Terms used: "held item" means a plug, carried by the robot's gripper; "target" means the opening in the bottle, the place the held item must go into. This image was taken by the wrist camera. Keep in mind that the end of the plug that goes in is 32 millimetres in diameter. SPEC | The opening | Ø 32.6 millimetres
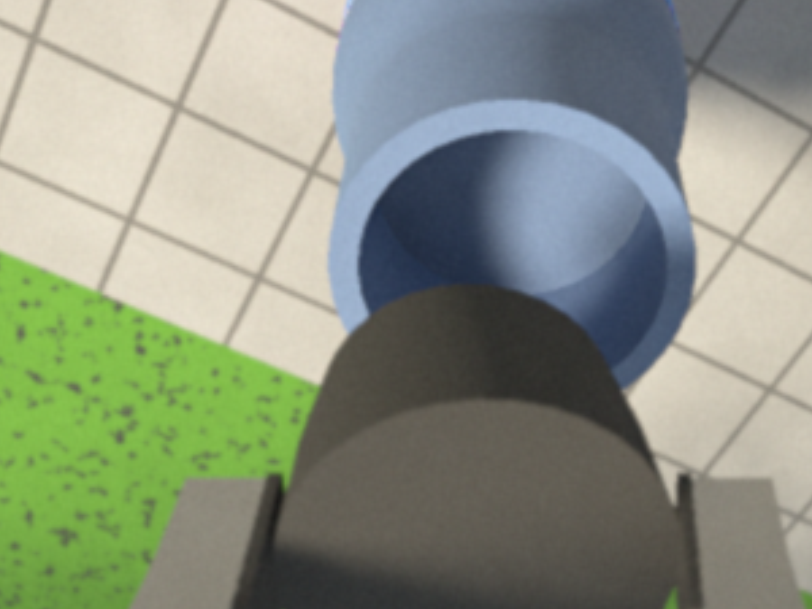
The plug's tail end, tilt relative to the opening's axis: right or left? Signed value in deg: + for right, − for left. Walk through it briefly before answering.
Leading end at (468, 412)
20 mm back along its center line: (478, 547)
If it were straight, that would be at (463, 550)
The difference has a component of 14.7 px right
At about 11.82 px/mm, that's 14.7 / 11.82 = 1.2 mm
Its tail end leans asin(1.2 / 20) = 3° that way, so its leading end points left
=> 3
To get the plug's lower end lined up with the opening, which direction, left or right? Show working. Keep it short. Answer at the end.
Leading end at (468, 412), opening at (513, 274)
Gap along the axis ≈ 19.2 mm
Pushed straight in, it lands at (471, 307)
Its miss has a component of 41.6 px left
Scale that way ≈ 9.47 px/mm
Offset = 41.6 / 9.47 = 4.4 mm
=> Right
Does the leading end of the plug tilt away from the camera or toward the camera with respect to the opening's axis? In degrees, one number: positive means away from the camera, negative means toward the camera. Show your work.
If it were straight, the plug would be seen about 36° from end-on
It's seen about 35° from end-on
Its tail end leans 36 - 35 = 1° toward the camera, so its leading end points away from the camera
=> 1
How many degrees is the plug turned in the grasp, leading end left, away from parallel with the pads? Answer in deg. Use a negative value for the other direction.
6
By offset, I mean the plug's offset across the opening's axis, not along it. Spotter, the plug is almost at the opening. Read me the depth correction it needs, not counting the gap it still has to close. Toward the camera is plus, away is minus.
+4.2 mm
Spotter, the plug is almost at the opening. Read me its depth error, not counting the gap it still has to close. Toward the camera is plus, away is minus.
-4.2 mm
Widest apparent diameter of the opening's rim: 309 px
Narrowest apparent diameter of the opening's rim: 269 px
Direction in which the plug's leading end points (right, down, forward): [-0.10, -0.60, 0.79]
